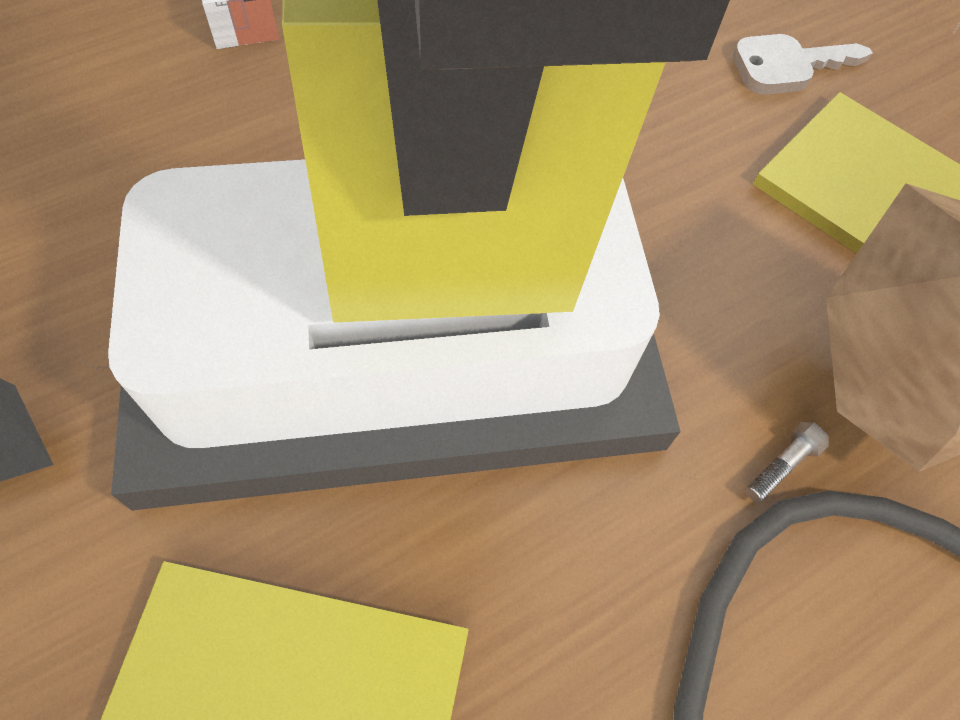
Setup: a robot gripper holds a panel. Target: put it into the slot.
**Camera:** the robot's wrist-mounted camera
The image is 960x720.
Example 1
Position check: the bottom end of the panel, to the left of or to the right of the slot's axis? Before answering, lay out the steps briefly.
Leading end at (454, 307), slot at (429, 326)
Gap along the axis ≈ 3.4 mm
Pushed straight in, it lands at (453, 317)
Its miss has a component of 23.9 px to the right
Scale that way ≈ 5.75 px/mm
Offset = 23.9 / 5.75 = 4.2 mm
Answer: right

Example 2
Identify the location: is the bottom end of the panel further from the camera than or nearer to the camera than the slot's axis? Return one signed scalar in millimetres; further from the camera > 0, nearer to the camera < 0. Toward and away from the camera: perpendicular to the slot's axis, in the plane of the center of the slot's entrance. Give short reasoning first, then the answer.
Leading end at (454, 307), slot at (429, 326)
Gap along the axis ≈ 3.4 mm
Pushed straight in, it lands at (453, 317)
Its miss has a component of 8.6 px further from the camera
Scale that way ≈ 4.97 px/mm
Offset = 8.6 / 4.97 = 1.7 mm
Answer: +1.7

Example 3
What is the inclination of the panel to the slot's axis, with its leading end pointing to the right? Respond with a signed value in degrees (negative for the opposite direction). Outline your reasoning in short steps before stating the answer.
Leading end at (454, 307)
20 mm back along its center line: (461, 236)
If it were straight, that would be at (456, 236)
The difference has a component of 4.8 px to the right
At about 6.78 px/mm, that's 4.8 / 6.78 = 0.7 mm
Its top leans asin(0.7 / 20) = 2° that way, so its leading end points to the left
Answer: -2

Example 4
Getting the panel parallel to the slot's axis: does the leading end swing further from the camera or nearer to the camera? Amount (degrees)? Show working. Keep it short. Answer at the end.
Leading end at (454, 307)
20 mm back along its center line: (461, 236)
If it were straight, that would be at (456, 236)
The difference has a component of 0.6 px further from the camera
At about 5.52 px/mm, that's 0.6 / 5.52 = 0.1 mm
Its top leans asin(0.1 / 20) = 0° that way
Answer: 0 degrees

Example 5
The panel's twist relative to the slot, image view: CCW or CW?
CW

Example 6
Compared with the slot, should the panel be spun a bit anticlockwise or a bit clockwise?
anticlockwise

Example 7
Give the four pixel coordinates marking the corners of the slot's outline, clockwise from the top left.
(308, 325), (544, 303), (549, 327), (309, 349)

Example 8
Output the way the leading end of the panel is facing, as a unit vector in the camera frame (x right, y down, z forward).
[-0.08, 0.46, 0.88]

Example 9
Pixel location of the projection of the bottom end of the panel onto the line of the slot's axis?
(429, 315)

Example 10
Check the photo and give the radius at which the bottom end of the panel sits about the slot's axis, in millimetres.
4.5
